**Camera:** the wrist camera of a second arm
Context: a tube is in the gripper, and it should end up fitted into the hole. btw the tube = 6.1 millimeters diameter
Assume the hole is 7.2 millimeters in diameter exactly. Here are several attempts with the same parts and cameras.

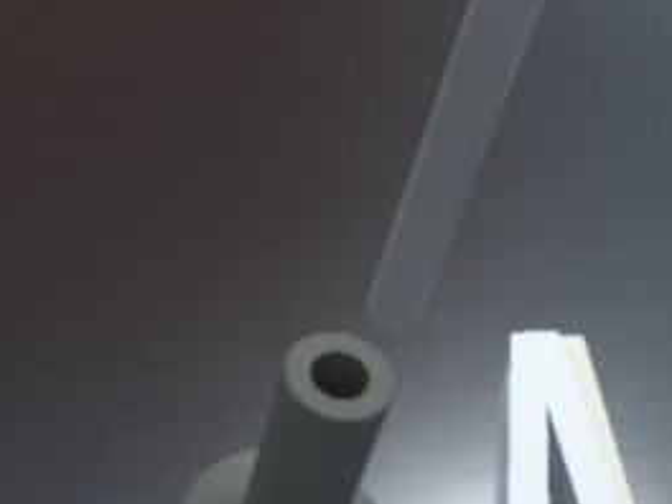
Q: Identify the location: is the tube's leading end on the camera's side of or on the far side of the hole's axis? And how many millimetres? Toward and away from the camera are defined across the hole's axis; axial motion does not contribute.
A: 2.1 mm to the far side

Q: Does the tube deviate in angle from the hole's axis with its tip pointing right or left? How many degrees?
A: 0°

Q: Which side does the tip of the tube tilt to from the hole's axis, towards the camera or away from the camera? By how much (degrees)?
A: 0°
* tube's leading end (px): (393, 310)

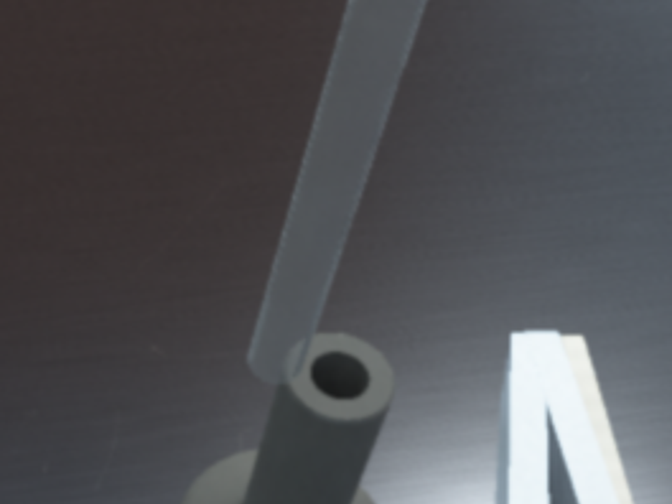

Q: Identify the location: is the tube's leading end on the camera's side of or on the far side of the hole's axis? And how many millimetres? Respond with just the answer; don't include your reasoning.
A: 6.8 mm to the camera's side

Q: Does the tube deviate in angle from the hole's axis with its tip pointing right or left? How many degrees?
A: 1° left

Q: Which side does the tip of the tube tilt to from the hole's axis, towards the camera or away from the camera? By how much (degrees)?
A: 3° away
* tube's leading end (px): (275, 361)

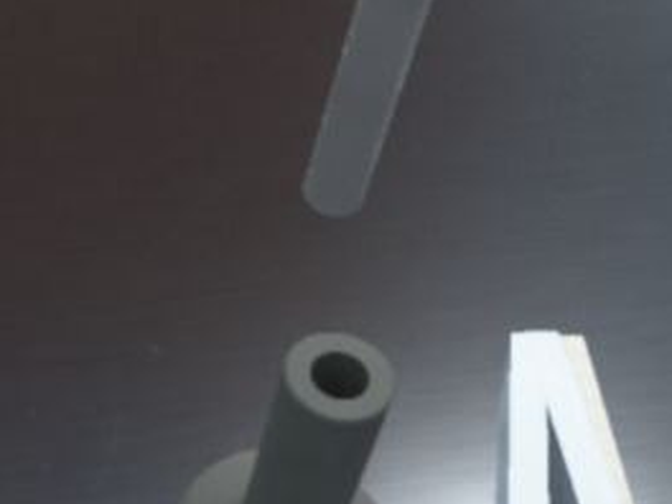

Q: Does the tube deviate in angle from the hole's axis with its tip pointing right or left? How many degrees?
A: 1° left

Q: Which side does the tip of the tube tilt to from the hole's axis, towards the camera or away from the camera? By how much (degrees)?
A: 0°
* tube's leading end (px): (333, 194)

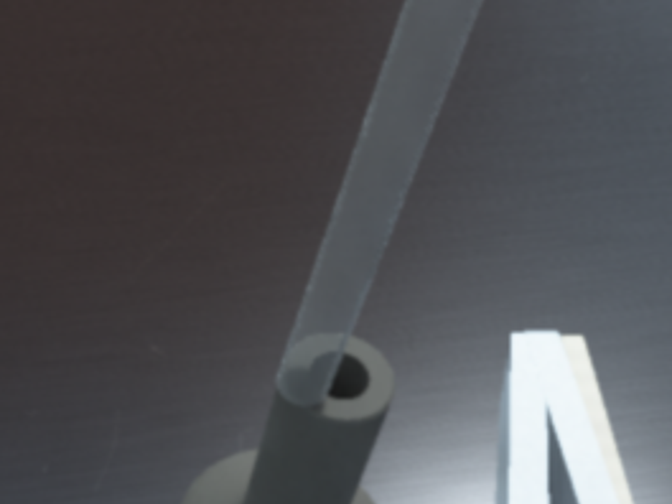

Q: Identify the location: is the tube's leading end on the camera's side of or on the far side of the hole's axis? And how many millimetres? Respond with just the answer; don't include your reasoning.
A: 3.2 mm to the camera's side

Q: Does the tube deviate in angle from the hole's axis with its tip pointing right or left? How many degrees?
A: 2° left

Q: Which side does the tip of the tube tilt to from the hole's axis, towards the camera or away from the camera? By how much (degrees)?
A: 2° away
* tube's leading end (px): (302, 384)

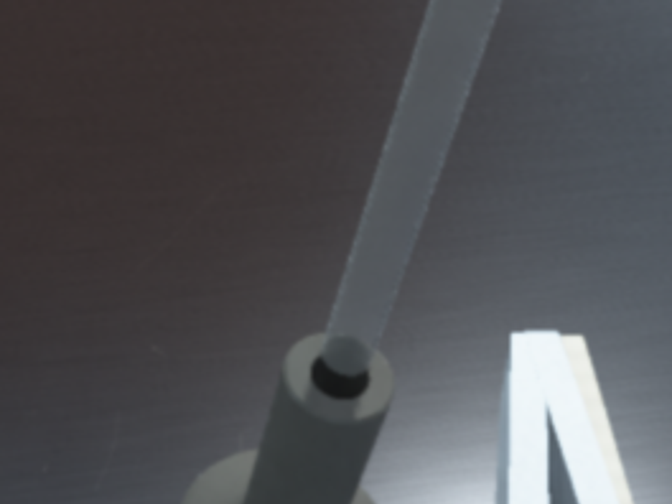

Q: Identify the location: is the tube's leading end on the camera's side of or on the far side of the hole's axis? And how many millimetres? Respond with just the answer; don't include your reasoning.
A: 3.2 mm to the far side

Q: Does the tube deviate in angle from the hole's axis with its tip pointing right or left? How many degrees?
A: 0°

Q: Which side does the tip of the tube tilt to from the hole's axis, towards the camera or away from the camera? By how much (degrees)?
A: 0°
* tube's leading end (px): (346, 354)

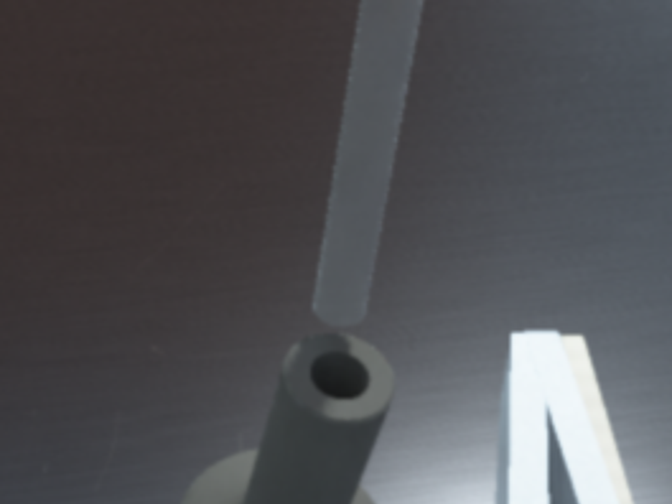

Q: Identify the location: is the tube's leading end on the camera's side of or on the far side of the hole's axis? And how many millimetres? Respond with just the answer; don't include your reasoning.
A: 6.9 mm to the far side

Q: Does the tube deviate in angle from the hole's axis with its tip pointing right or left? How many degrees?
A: 6° right

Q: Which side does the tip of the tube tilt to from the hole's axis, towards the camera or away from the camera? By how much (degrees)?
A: 9° towards
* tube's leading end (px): (338, 309)

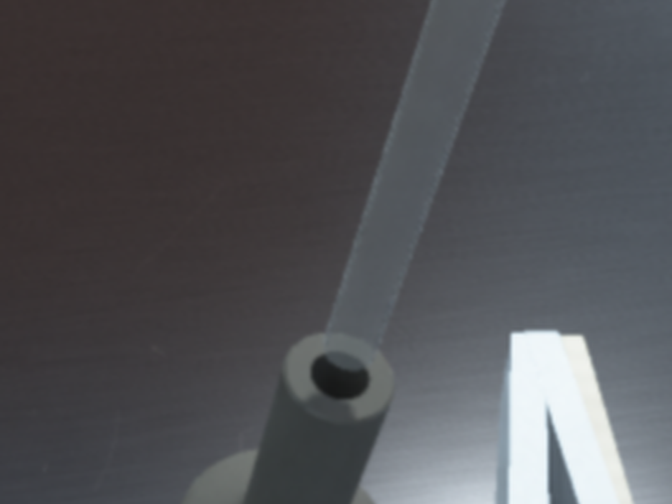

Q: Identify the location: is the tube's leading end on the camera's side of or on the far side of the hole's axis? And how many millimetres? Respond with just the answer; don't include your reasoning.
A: 0.0 mm

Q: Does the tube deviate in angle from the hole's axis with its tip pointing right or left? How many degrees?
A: 0°

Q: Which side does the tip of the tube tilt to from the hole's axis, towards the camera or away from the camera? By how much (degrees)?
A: 0°
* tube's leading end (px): (349, 348)

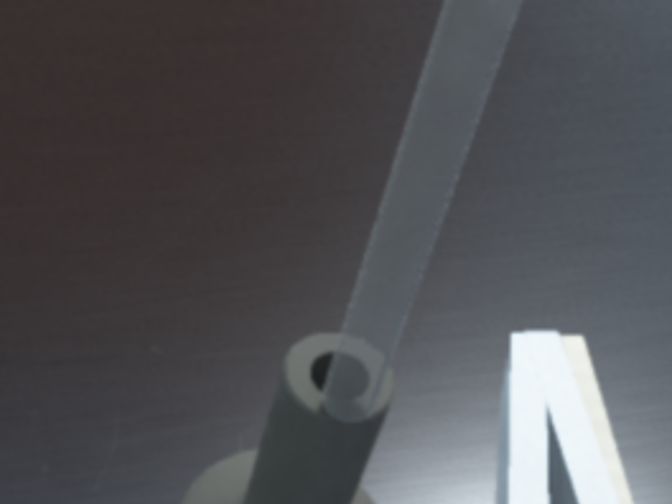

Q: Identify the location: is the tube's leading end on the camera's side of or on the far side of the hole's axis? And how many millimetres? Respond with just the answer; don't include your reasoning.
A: 4.3 mm to the camera's side

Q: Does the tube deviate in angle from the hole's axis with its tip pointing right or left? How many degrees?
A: 1° right

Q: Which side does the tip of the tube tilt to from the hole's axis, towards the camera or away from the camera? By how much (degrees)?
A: 1° away
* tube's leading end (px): (348, 400)
